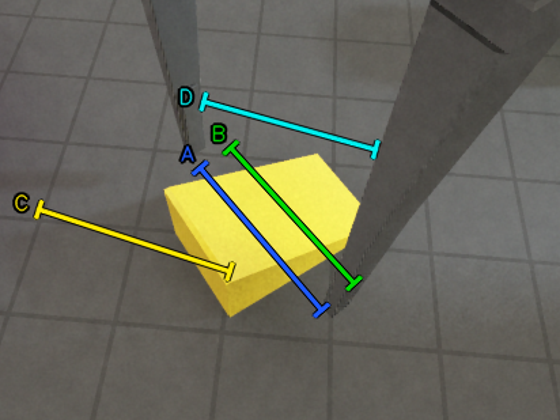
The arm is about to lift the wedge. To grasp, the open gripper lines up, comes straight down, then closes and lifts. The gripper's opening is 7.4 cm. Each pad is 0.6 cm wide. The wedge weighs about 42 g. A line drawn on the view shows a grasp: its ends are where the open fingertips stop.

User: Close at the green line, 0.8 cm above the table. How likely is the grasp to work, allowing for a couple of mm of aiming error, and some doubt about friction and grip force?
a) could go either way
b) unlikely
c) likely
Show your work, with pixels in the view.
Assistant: Open fingertips: (230, 147) and (354, 283)
Way in: clear.
The fingers overlap it by 0.8 cm from their tips.
Width at the pads: 4.0 cm
Once gripped, the pads press on it head-on.
Weight: about 42 g
Center of mass: (257, 229), 1.5 cm horizontally from the middle of where it's gripped
The pads can hold that.
Answer: c
